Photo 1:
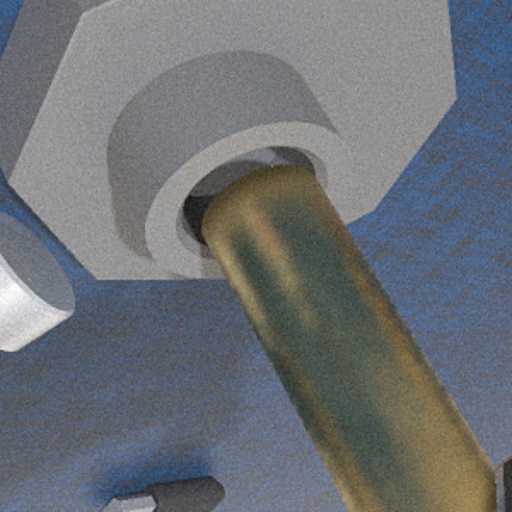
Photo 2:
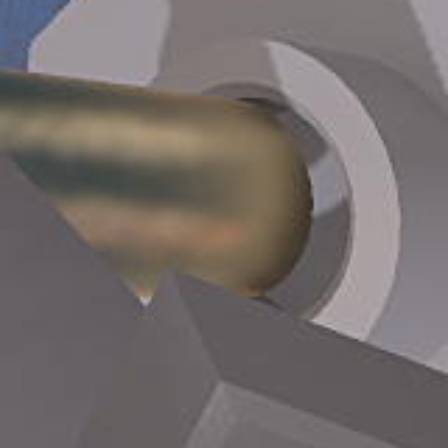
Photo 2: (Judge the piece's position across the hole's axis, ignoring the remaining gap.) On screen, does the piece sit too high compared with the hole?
Yes
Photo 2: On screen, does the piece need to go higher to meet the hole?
No
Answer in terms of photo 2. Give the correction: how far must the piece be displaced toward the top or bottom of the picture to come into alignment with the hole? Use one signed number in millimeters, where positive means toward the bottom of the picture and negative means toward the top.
+1.4 mm
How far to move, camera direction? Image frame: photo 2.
2.4 mm toward the camera.
